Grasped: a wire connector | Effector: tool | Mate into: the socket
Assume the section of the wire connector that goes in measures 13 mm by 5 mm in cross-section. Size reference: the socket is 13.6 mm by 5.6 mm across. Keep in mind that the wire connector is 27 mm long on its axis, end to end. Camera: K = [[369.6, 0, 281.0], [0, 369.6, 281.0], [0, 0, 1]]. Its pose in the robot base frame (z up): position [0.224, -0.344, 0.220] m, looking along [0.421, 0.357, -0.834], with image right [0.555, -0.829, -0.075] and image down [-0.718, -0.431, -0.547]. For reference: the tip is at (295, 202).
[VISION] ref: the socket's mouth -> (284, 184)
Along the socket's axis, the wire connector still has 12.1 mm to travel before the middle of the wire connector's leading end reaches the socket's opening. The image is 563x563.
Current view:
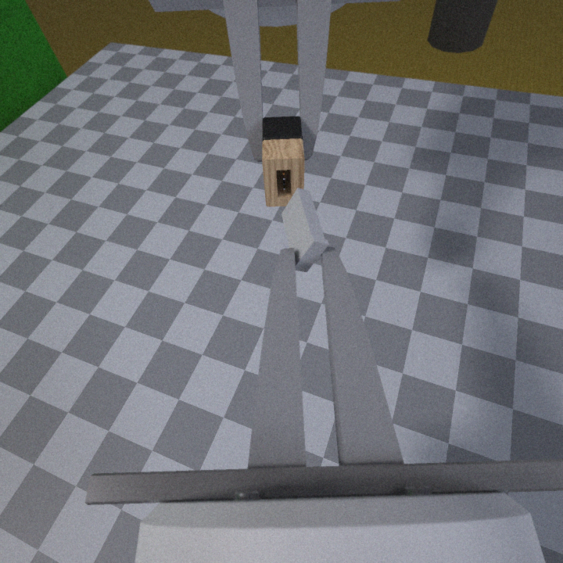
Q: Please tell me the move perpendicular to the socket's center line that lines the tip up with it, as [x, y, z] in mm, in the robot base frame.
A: [-2.2, 3.1, -1.7]
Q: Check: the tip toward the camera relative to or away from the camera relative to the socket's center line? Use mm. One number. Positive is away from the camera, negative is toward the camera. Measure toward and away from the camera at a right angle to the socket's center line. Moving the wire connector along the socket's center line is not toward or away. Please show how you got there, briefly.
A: Tip at (295, 202), socket at (284, 184)
Gap along the axis ≈ 12.1 mm
Pushed straight in, it lands at (293, 180)
Its miss has a component of 3.5 px toward the camera
Scale that way ≈ 2.03 px/mm
Offset = 3.5 / 2.03 = 1.7 mm
Final answer: -1.7
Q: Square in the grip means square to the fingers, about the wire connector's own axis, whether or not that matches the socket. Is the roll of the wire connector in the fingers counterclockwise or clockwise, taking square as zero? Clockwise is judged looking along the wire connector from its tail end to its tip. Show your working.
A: Across its tip, its midline runs from (289, 200) to (301, 203)
Square in the fingers, that would run from (288, 203) to (301, 201)
So it's rolled about 28° clockwise
Final answer: clockwise
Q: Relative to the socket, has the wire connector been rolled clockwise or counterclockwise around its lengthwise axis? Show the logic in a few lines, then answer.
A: Across its tip, its midline runs from (289, 200) to (301, 203)
Matched to the socket, that would run from (288, 203) to (301, 201)
So it's rolled about 28° clockwise
Final answer: clockwise
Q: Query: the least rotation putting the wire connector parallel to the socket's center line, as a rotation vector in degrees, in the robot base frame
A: [1, -1, -8]
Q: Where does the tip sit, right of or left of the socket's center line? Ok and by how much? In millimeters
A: right, 3.8 mm
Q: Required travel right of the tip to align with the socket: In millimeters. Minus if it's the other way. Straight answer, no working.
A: -3.8
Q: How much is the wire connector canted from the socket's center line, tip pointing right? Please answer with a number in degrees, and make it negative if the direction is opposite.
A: -8
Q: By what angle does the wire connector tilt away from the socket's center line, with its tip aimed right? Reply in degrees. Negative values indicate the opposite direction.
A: -8
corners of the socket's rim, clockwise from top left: (276, 170), (291, 169), (291, 197), (277, 197)
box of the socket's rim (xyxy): [276, 169, 291, 197]
